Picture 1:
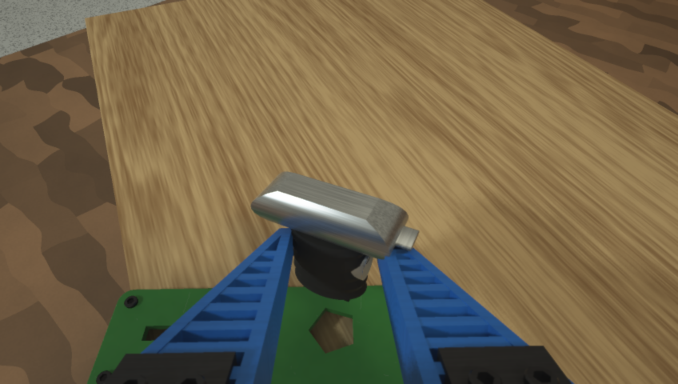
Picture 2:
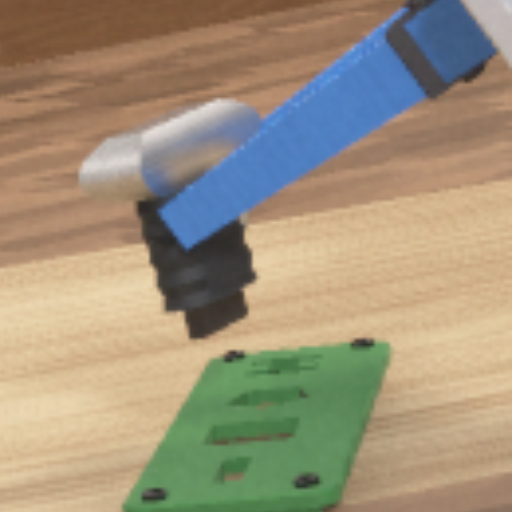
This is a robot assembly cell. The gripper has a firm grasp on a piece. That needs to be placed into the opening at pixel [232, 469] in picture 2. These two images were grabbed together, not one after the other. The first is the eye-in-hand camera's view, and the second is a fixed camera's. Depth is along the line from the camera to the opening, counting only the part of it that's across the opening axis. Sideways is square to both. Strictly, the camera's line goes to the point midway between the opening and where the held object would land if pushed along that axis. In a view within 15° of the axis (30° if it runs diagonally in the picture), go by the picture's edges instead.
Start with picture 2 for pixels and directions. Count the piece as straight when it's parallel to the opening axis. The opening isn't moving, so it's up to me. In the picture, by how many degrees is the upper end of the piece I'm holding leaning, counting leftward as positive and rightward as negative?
8.2°

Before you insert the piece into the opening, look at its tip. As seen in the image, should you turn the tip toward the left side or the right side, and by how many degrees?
The left side, 8.2 degrees

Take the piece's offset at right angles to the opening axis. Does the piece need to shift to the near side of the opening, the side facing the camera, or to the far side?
near
